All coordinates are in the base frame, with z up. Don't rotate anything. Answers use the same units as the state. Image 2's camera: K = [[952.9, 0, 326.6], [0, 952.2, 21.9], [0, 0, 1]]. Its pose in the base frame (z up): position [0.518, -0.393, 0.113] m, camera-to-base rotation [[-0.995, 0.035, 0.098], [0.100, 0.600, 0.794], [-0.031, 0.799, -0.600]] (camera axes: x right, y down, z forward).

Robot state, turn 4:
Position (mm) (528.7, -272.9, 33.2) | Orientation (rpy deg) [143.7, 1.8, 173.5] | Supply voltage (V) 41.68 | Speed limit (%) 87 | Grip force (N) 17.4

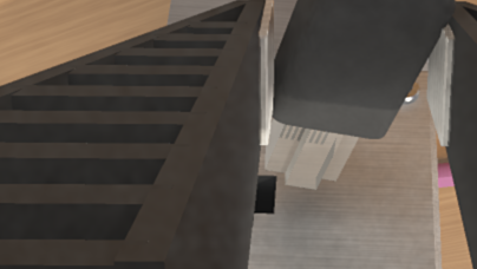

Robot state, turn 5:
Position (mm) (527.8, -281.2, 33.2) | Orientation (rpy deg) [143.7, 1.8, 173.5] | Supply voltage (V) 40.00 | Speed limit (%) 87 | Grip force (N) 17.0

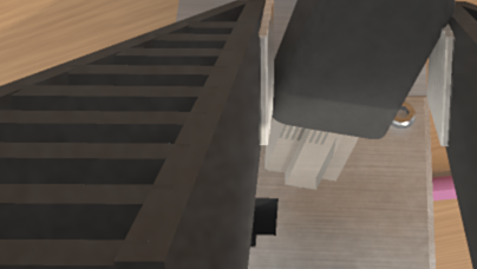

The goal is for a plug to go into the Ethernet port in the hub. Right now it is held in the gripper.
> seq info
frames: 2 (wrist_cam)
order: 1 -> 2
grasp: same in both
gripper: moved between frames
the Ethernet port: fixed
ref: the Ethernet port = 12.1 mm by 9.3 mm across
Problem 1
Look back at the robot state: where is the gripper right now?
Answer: (527.8, -281.2, 33.2)
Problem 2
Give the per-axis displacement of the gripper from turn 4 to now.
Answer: (-0.9, -8.3, 0.0)
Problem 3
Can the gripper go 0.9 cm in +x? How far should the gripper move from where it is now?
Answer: (9.0, 0.0, 0.0)
